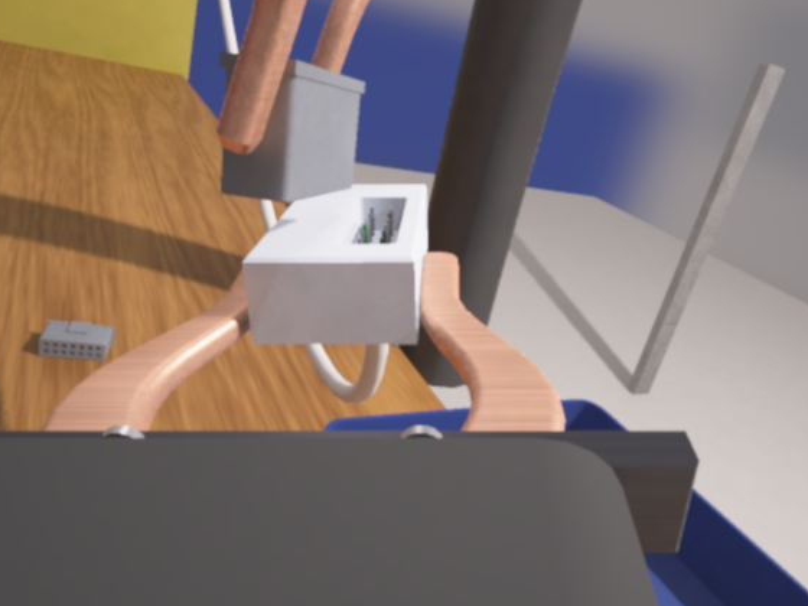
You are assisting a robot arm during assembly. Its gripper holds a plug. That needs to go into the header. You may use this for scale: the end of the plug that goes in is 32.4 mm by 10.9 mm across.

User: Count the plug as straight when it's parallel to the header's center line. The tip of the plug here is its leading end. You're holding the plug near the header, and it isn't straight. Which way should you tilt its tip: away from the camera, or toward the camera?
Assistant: away
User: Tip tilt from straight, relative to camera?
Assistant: 8° toward the camera.
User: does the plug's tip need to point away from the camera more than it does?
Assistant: yes
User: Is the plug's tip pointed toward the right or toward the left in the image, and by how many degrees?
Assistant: Toward the left, 9°
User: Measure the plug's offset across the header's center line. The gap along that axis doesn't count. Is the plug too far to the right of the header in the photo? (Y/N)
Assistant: N
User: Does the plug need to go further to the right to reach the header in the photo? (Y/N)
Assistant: Y
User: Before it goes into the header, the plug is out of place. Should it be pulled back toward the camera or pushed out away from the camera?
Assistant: Pushed out
